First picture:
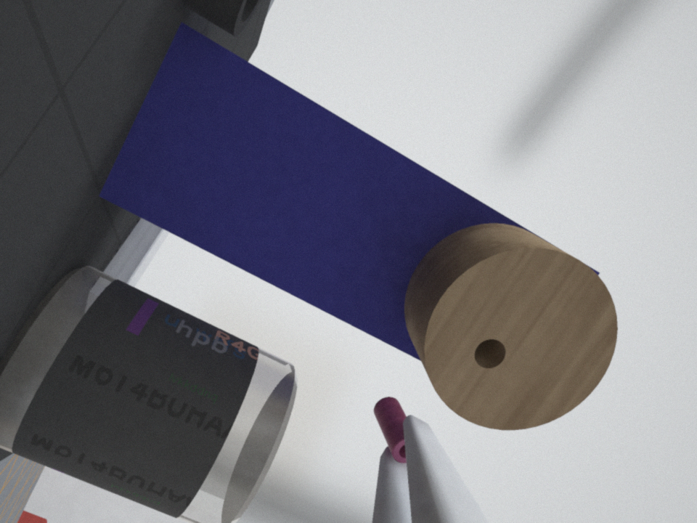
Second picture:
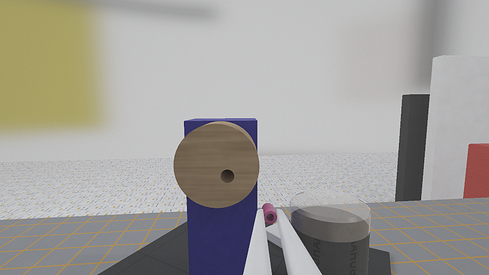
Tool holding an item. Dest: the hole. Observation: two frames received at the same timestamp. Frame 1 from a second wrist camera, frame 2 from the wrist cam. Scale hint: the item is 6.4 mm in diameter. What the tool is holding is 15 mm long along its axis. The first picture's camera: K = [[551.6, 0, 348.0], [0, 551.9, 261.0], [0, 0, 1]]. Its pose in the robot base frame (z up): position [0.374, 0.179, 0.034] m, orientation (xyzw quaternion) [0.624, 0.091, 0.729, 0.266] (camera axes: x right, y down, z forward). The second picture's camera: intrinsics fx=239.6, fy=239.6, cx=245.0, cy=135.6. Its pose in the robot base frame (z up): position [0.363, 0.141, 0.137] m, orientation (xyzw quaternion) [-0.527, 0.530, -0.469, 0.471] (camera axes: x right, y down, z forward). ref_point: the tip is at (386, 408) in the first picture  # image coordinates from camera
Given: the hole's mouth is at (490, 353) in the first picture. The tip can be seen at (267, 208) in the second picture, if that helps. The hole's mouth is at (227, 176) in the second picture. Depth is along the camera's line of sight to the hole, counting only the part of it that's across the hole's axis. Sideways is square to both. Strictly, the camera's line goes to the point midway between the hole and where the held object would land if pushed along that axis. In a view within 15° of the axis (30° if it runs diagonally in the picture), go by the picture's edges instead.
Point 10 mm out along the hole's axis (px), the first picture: (504, 373)
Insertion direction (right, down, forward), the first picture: [-0.08, -0.27, 0.96]
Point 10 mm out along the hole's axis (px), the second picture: (225, 181)
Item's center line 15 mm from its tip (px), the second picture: (270, 217)
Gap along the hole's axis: 5 mm
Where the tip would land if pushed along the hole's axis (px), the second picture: (266, 205)
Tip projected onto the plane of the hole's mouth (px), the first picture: (383, 397)

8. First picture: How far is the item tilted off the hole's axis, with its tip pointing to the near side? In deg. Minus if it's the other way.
7

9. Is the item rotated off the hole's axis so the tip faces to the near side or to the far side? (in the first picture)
Near side

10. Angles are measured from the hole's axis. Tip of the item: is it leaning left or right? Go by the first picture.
Left.

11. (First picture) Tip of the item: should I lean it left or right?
Right.
